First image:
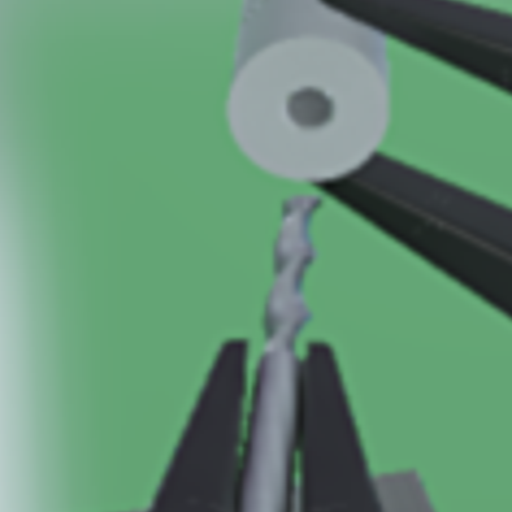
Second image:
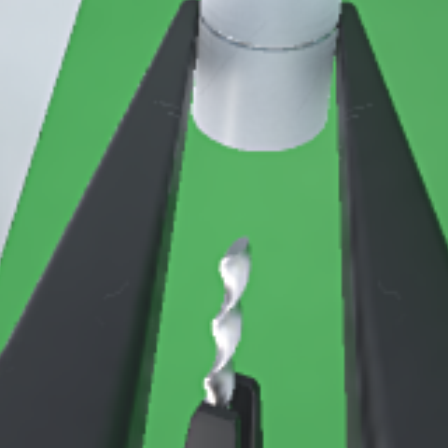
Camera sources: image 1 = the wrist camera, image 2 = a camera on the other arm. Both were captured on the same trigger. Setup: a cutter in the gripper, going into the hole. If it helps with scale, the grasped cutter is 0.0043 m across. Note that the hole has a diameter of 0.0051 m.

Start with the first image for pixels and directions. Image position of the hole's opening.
[309, 110]

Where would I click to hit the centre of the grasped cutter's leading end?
[302, 203]

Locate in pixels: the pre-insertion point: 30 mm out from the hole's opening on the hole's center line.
[302, 258]

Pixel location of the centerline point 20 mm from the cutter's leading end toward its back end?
[288, 311]

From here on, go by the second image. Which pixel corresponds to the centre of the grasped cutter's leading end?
[238, 246]

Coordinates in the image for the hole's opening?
[260, 109]

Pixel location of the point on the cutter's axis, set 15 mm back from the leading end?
[226, 329]

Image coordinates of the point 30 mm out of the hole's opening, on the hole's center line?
[242, 296]

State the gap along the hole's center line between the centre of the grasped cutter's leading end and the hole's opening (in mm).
22.3

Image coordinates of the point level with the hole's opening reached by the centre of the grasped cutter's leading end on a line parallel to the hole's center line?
[251, 106]

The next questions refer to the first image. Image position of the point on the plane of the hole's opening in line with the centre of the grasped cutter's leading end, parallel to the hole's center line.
[307, 99]

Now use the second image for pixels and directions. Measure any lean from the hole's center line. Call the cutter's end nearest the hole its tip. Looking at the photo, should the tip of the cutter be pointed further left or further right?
It should be pointed further left.

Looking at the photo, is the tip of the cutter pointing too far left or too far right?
It's pointing too far right.

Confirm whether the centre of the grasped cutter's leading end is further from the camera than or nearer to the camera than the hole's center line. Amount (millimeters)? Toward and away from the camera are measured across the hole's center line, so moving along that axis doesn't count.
0.7 mm further

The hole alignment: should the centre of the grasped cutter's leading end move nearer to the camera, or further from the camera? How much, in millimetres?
0.7 mm nearer

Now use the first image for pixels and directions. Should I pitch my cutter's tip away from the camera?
No.

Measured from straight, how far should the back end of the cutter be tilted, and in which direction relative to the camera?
2.9°, away from the camera

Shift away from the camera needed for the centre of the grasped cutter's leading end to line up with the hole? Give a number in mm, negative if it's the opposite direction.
1.3
